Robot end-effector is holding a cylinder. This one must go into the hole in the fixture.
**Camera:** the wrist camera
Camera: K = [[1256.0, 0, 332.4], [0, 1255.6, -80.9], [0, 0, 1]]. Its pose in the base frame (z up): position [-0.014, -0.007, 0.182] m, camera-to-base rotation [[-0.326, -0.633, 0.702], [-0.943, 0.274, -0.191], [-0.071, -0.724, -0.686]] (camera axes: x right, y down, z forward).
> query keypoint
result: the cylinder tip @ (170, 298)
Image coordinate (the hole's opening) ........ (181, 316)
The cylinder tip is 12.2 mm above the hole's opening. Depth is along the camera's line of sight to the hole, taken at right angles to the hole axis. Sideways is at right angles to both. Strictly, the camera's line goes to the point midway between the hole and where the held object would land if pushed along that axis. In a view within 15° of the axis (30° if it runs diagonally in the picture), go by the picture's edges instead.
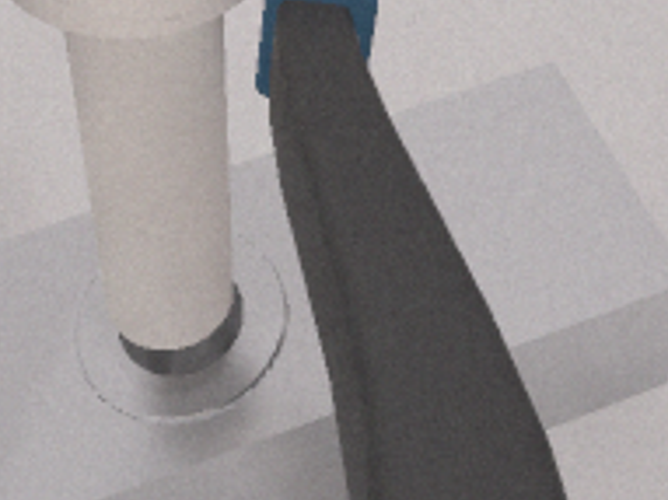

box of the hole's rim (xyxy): [118, 260, 243, 376]
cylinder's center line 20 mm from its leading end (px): (160, 198)
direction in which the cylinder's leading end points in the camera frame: [-0.03, 0.76, 0.64]
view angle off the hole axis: 30.9 degrees
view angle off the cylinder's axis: 33.4 degrees
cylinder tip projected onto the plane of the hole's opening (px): (185, 346)

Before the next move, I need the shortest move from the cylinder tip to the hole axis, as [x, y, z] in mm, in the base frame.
[4.4, -0.5, 0.0]

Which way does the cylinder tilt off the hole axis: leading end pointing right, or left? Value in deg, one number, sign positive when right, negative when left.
-6.6

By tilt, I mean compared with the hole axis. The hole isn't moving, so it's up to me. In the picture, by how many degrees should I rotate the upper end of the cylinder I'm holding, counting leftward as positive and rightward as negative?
6.6°

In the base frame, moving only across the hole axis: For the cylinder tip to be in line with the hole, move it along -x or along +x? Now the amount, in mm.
+x, 4.4 mm

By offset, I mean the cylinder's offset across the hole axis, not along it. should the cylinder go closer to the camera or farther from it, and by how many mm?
farther from the camera, 4.4 mm

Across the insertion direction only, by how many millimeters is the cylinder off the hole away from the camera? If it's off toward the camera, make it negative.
-4.4 mm
